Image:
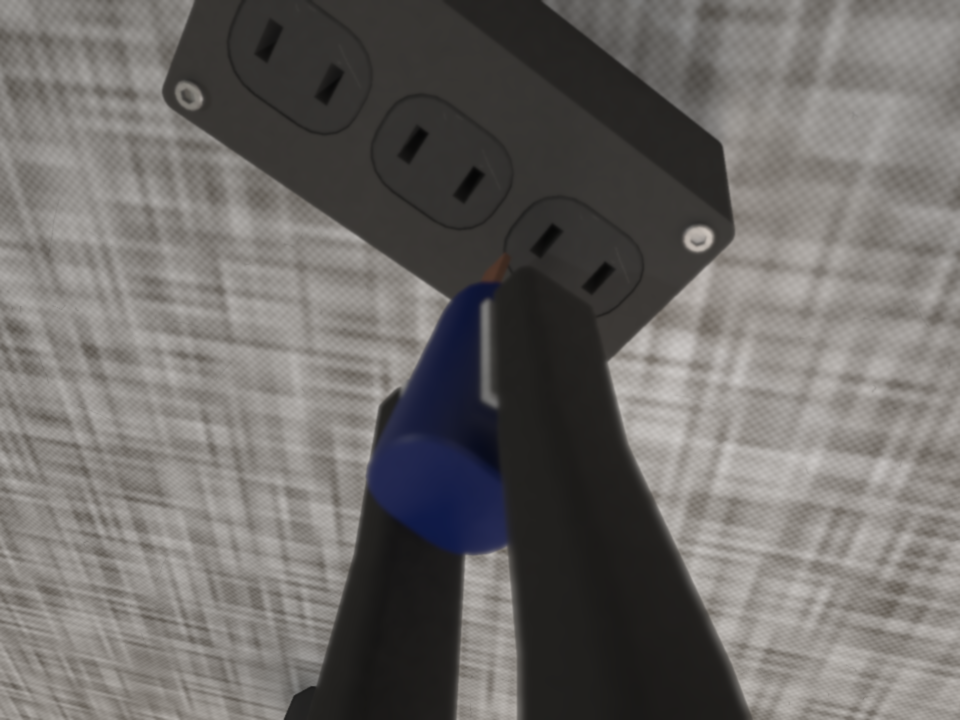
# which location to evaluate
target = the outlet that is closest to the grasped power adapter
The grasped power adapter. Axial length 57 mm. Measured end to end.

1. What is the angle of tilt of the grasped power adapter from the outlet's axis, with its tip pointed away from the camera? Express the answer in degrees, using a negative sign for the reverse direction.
-2
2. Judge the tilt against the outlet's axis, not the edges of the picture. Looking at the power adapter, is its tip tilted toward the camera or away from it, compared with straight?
toward
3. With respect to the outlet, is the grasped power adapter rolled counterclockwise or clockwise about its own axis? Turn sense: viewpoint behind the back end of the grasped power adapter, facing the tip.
Clockwise
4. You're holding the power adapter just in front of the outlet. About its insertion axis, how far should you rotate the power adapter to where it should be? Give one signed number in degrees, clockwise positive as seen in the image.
-6°
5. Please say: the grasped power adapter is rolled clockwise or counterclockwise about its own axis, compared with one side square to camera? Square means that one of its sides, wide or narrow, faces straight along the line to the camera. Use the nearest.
Clockwise
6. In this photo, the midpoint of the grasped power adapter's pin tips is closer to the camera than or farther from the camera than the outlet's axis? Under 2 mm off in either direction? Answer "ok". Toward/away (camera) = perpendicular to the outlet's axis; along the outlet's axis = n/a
Farther
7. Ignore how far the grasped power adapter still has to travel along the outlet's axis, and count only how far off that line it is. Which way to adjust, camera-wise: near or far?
Near.
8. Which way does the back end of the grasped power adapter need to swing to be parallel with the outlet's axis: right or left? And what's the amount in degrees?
1° right
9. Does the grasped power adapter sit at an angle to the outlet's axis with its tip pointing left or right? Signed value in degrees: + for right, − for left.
1
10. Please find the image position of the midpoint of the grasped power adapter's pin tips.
[523, 285]
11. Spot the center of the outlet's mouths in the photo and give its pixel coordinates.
[572, 259]
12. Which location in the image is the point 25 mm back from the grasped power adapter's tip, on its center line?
[495, 361]
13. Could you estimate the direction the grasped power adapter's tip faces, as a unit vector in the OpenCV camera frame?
[0.23, -0.59, 0.78]
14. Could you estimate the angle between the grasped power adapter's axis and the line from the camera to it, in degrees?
33
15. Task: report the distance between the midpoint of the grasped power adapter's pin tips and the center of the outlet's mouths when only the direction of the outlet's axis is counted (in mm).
6
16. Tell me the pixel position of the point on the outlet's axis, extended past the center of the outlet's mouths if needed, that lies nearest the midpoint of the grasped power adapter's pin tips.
[568, 275]
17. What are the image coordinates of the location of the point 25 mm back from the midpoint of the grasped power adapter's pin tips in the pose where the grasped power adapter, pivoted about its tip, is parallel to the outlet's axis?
[499, 358]
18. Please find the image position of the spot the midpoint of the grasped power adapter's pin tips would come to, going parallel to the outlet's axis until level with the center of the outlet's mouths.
[528, 269]
